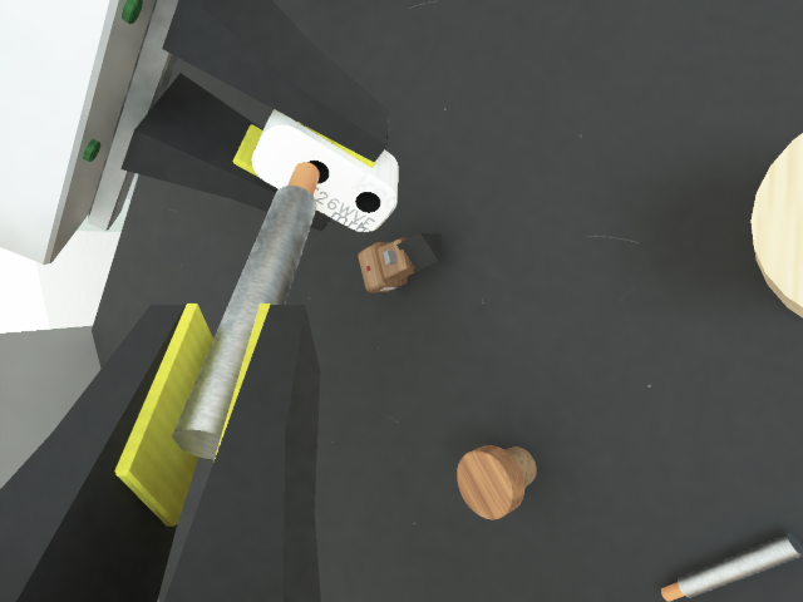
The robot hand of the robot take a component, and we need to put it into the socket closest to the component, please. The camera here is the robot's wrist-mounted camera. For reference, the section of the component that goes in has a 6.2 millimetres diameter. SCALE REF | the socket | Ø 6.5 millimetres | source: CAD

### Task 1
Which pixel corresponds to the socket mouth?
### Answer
[316, 172]

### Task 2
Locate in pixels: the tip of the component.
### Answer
[307, 172]

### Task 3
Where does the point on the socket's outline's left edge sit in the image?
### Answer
[302, 168]

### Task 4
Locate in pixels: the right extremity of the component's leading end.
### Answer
[319, 176]

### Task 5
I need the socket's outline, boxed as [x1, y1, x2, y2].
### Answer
[302, 160, 329, 183]

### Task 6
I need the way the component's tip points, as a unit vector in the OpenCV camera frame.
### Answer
[0.08, -0.74, 0.67]

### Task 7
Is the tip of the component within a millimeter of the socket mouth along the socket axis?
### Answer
Yes

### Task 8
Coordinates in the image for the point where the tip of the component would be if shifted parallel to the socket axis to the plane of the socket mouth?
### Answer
[307, 171]

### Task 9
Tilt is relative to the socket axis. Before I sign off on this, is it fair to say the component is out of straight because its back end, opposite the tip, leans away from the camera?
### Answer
Yes

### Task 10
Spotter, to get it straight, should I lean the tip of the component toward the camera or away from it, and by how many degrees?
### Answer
Away from the camera, 3°

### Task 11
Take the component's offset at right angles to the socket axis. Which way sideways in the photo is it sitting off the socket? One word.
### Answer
left

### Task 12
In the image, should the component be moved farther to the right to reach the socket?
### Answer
Yes

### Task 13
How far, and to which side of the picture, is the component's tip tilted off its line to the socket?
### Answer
3° to the right

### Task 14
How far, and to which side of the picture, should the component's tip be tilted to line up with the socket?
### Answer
3° to the left
